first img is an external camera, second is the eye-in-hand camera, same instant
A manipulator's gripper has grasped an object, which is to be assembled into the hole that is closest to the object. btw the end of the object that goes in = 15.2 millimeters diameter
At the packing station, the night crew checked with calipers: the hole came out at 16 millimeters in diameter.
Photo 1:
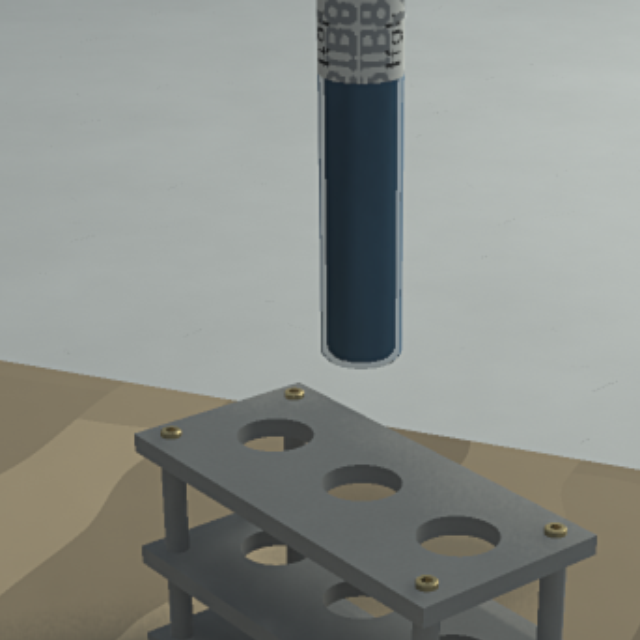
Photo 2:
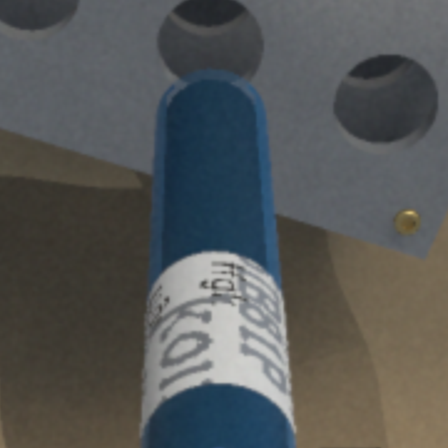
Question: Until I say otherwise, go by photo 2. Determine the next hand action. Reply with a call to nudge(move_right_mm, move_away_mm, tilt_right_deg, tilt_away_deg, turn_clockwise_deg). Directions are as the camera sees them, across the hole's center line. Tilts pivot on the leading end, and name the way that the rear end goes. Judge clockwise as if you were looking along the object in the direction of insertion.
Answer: nudge(0.1, 0.0, 0, 0, 0)
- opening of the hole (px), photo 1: [361, 482]
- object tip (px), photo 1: [361, 355]
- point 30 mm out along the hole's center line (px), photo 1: [361, 339]
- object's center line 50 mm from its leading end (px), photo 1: [360, 89]
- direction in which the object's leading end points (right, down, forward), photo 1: [-0.01, 0.88, 0.48]
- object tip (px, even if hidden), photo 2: [211, 120]
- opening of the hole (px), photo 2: [210, 47]
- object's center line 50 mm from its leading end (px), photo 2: [214, 301]
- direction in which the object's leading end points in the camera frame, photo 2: [0.00, -0.61, 0.79]
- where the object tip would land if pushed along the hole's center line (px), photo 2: [209, 47]
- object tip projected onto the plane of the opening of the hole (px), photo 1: [361, 482]
